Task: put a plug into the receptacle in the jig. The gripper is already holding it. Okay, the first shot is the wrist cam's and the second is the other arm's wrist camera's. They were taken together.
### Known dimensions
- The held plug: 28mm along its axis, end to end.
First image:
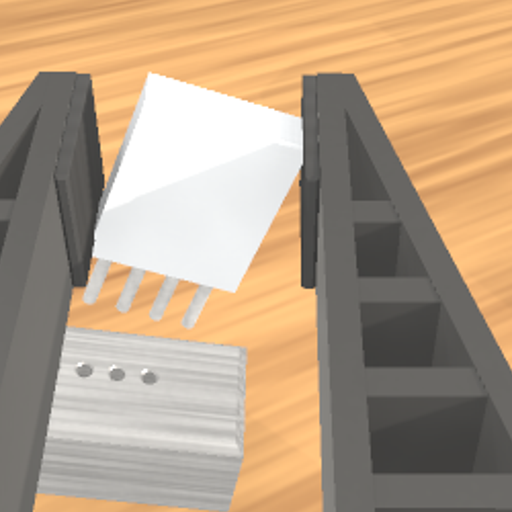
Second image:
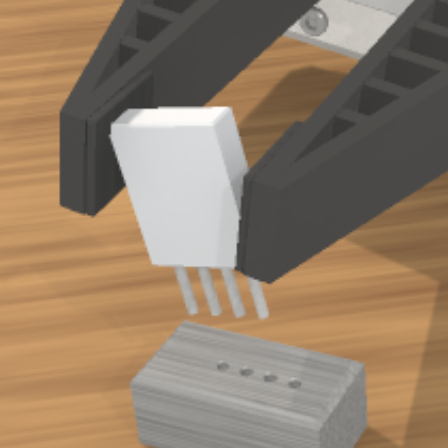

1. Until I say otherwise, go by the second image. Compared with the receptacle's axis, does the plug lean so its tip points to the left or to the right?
right

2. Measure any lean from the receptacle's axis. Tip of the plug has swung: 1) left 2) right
2

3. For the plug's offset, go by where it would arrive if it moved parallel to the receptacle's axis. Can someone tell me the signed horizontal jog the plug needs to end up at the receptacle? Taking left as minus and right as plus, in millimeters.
+3 mm

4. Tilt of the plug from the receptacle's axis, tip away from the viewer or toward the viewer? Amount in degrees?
toward, 5°

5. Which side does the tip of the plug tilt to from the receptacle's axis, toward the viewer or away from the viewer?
toward

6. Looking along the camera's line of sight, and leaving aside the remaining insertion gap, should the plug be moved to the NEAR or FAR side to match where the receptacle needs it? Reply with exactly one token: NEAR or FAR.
NEAR

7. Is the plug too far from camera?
Yes
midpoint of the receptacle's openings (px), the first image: (100, 371)
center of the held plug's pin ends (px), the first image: (139, 311)
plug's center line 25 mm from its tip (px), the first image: (218, 136)
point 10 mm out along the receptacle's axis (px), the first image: (108, 310)
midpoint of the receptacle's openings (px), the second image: (258, 374)
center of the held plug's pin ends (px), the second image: (228, 313)
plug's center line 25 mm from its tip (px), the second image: (175, 139)
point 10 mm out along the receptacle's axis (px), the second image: (252, 312)
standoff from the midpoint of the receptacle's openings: 10 mm
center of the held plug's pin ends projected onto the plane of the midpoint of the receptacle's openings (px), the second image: (234, 372)
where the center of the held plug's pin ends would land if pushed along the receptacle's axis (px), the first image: (130, 368)

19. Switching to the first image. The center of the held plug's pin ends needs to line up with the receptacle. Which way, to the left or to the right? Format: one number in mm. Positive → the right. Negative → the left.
-3
